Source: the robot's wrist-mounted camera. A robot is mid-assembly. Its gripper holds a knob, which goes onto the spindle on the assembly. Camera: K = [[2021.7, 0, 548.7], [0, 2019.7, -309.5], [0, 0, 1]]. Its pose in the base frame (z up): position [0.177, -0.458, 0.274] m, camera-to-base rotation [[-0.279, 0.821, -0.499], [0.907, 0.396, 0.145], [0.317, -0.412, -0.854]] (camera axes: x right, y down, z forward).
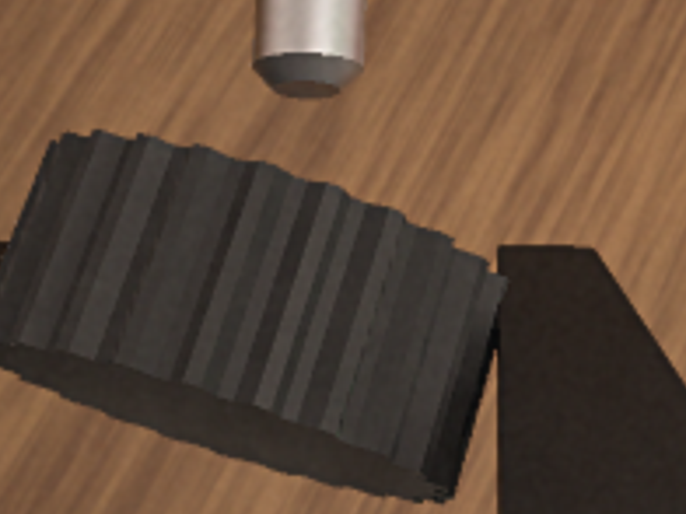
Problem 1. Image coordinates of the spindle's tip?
(306, 90)

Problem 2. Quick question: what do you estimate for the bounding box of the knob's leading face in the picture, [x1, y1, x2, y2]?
[66, 138, 492, 302]

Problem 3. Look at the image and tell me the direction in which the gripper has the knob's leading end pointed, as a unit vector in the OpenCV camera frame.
[0.27, -0.84, 0.47]

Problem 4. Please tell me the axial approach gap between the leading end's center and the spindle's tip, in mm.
7.0 mm

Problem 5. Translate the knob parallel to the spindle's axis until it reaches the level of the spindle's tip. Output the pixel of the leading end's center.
(285, 126)

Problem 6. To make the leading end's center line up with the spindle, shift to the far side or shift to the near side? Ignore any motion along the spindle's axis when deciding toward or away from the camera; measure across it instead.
Near side

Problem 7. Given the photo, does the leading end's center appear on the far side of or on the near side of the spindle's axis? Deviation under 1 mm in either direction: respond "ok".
Far side

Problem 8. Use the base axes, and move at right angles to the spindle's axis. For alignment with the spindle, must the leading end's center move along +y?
No

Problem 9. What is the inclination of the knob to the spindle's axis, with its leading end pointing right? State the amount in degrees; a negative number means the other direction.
16

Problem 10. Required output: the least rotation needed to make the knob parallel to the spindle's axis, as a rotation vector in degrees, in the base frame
[1, -3, 16]

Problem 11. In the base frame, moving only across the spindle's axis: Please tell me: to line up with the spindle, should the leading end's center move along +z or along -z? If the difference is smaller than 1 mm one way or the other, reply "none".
+z

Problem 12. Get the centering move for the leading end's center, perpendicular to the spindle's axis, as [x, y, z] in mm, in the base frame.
[0.0, -0.6, 9.8]

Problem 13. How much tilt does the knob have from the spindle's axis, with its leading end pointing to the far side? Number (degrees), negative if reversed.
0
